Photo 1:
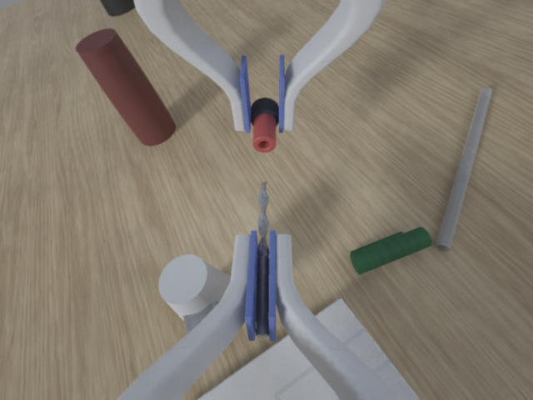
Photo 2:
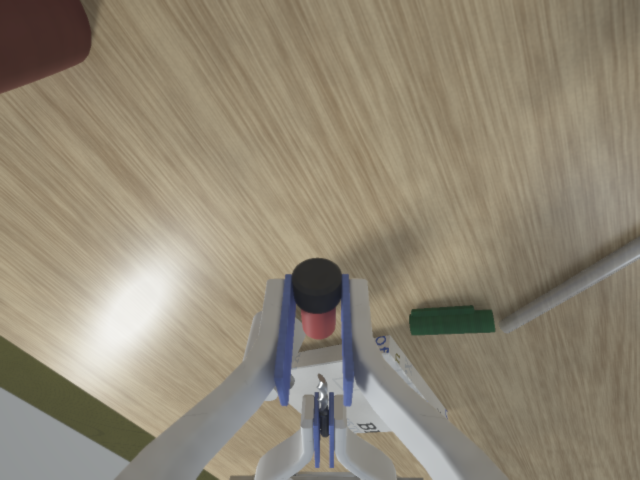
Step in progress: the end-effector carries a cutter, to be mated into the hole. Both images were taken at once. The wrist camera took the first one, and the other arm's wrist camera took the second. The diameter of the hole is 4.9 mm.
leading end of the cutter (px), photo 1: [263, 184]
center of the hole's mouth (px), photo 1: [264, 145]
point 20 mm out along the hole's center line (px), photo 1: [263, 183]
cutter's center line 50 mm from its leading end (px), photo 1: [262, 327]
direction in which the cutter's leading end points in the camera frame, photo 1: [0.00, -0.86, 0.52]
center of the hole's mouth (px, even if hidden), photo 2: [319, 325]
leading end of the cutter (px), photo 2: [321, 378]
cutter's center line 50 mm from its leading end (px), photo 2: [325, 430]
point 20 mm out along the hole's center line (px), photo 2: [320, 358]
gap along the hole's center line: 24 mm
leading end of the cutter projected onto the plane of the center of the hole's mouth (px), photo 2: [319, 340]
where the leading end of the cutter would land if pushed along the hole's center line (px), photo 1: [264, 137]
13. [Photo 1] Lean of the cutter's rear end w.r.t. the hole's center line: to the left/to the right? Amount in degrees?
right, 1°
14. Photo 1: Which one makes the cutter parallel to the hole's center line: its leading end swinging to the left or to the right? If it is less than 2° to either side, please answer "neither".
neither
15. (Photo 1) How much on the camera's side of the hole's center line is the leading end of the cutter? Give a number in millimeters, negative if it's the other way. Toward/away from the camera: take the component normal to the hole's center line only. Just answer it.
5
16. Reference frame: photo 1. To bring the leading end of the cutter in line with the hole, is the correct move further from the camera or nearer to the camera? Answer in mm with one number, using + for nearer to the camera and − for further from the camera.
-5
